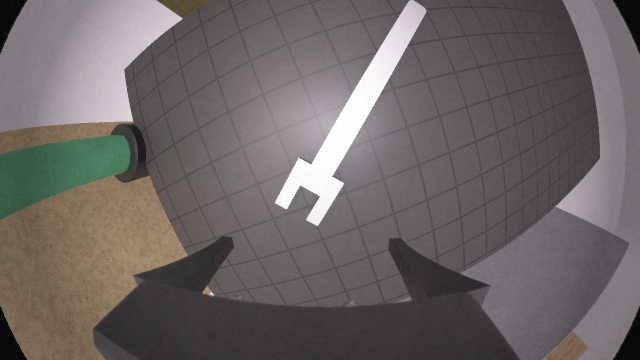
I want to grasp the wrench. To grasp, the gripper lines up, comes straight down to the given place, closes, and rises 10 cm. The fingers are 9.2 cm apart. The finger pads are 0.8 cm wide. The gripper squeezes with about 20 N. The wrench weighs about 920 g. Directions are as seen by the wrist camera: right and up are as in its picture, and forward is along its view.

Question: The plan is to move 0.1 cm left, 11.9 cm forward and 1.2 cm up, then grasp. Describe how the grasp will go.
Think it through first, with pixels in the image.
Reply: Open fingertips: [272, 202] and [354, 202]
Their height above the table: 0.8 cm
Way in: clear.
The fingers overlap it by 0.6 cm from their tips.
Width at the pads: 6.2 cm
Once gripped, the pads press on it about 15° from head-on.
Weight: about 920 g
Center of mass: [357, 107], 11.8 cm horizontally from the middle of where it's gripped
That's more twist than the pads can resist.
Answer: It swings in the fingers, since they grip too far from its center of mass.

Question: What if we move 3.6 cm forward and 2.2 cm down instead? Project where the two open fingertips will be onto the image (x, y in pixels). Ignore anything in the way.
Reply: [252, 256] and [372, 258]

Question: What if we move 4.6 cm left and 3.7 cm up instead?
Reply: [171, 180] and [308, 179]

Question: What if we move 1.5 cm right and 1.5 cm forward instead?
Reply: [263, 237] and [403, 235]

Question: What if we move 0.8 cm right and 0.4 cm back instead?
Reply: [242, 244] and [403, 244]

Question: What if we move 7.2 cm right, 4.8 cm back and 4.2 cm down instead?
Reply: [363, 359] and [514, 317]

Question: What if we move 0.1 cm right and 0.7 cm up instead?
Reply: [234, 230] and [391, 231]

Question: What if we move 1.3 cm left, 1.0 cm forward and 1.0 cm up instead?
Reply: [219, 221] and [363, 224]

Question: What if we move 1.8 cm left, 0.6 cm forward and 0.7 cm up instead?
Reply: [211, 226] and [357, 230]
